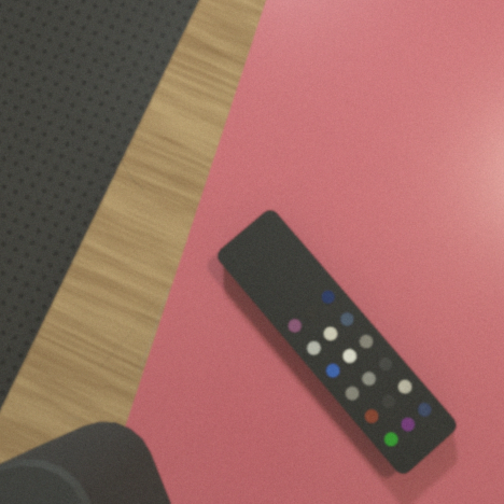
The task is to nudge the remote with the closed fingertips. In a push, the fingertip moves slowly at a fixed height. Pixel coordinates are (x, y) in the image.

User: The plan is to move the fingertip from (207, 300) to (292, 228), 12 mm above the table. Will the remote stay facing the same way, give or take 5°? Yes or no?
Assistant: No
